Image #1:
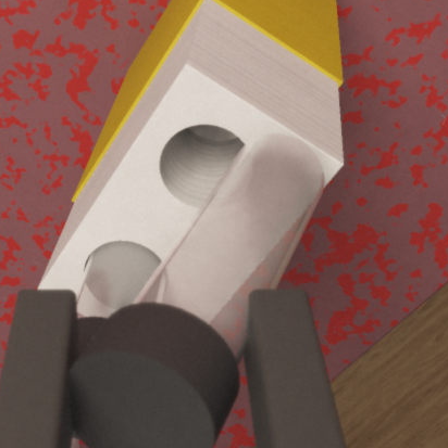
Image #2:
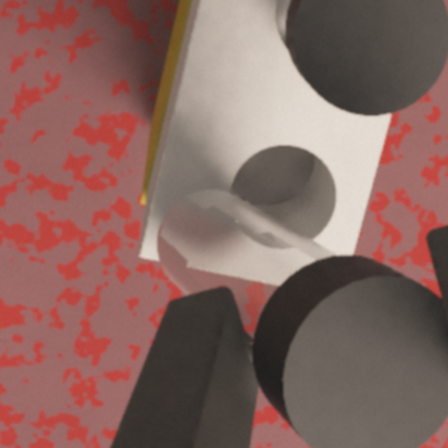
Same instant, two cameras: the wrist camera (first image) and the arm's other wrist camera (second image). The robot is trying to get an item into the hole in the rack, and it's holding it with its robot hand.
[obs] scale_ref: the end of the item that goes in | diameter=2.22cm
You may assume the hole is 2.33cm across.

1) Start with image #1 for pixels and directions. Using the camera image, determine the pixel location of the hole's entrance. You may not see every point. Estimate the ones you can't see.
(205,167)
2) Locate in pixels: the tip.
(279,175)
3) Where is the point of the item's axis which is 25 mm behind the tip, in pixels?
(250,224)
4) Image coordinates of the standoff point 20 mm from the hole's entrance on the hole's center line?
(197,207)
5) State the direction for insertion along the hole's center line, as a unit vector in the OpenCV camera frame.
[0.14, -0.57, 0.81]
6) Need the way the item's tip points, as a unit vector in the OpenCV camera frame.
[0.36, -0.53, 0.76]
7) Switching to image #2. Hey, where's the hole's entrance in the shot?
(283,197)
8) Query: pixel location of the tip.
(207,240)
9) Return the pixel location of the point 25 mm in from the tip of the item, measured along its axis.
(240,266)
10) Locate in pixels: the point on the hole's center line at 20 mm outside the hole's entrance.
(293,220)
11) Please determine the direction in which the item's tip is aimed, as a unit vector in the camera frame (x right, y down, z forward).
[-0.39, -0.17, 0.91]
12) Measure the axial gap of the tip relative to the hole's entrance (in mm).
6
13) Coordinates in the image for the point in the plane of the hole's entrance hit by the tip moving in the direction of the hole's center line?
(207,233)
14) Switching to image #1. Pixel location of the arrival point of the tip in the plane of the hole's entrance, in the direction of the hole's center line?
(279,163)
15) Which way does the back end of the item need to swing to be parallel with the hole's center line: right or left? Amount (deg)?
13° right
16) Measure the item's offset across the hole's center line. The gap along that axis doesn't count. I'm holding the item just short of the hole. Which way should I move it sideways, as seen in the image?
Left.
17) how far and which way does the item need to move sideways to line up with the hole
18 mm left
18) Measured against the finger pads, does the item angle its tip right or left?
right
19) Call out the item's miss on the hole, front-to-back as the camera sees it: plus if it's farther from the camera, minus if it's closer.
-3 mm
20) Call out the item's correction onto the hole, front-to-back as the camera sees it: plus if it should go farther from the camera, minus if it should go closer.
+3 mm
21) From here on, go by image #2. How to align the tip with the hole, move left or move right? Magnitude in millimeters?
17 mm right
